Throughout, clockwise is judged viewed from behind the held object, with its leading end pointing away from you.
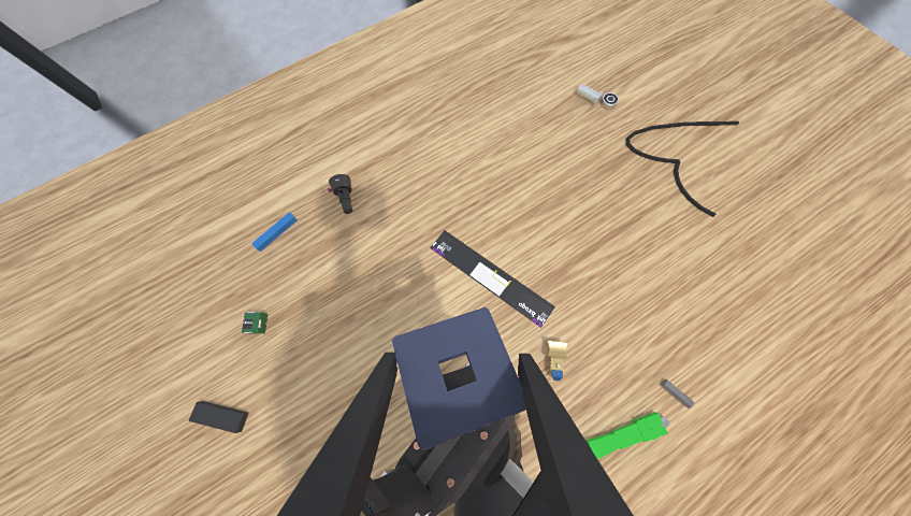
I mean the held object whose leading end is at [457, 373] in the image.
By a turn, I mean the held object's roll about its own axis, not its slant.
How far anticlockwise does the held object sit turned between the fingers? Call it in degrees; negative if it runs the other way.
20
